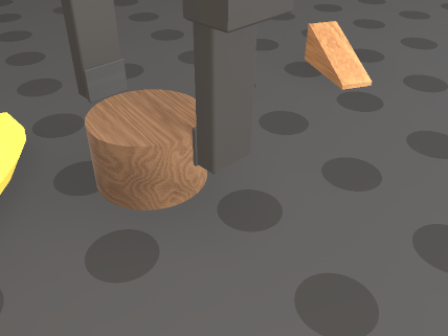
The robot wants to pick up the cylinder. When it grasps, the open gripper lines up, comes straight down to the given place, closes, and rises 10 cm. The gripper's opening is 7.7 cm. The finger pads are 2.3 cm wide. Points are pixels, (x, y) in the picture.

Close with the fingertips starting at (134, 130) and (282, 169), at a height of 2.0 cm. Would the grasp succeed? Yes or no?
No
